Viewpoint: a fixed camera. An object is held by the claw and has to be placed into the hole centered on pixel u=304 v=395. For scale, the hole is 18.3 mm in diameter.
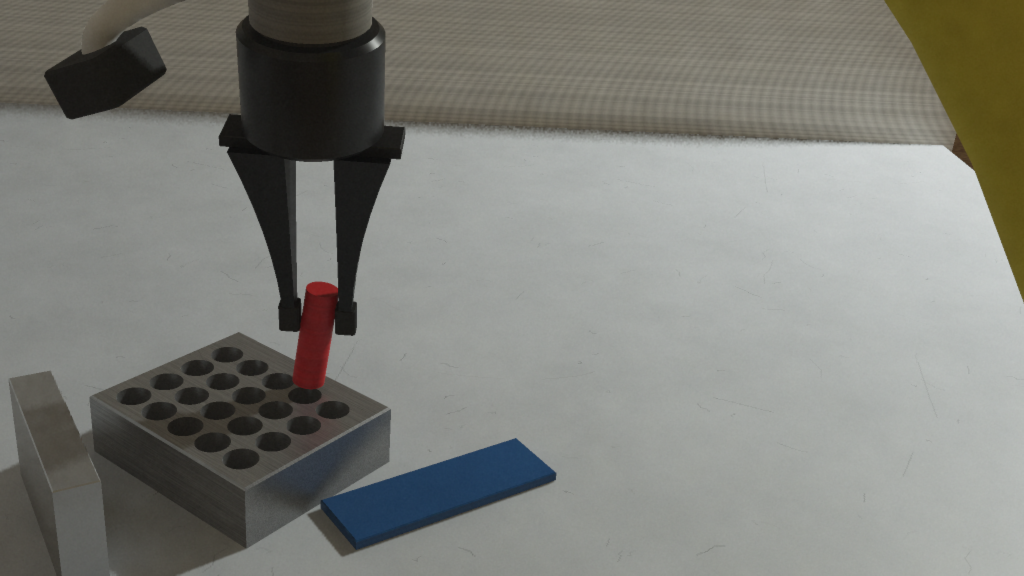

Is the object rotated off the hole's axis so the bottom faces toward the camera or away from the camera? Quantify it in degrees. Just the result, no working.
Away, 1°
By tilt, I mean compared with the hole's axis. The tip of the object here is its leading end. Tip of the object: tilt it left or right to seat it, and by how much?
Right by 8°
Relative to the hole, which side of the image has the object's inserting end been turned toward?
Left
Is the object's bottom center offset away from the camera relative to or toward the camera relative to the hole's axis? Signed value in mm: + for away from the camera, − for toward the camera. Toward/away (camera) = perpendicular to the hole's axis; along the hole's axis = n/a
7.5
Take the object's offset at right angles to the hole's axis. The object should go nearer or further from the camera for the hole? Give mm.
Nearer, 7.5 mm.
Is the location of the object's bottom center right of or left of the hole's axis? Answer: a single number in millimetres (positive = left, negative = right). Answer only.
-1.9
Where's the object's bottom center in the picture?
[308, 380]
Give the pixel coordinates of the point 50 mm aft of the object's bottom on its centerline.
[320, 301]
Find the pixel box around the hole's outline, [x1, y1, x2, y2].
[288, 386, 321, 404]
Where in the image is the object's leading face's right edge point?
[324, 382]
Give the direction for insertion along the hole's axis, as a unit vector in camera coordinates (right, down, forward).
[-0.08, 0.90, 0.44]
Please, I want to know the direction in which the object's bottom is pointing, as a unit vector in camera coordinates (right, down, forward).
[-0.21, 0.88, 0.43]
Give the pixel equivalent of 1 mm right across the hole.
1.8
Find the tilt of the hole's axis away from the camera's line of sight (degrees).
59°
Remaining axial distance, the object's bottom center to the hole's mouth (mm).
4.9 mm
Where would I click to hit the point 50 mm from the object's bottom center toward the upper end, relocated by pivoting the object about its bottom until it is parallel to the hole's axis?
[308, 300]
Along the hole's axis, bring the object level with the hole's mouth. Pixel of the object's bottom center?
[308, 388]
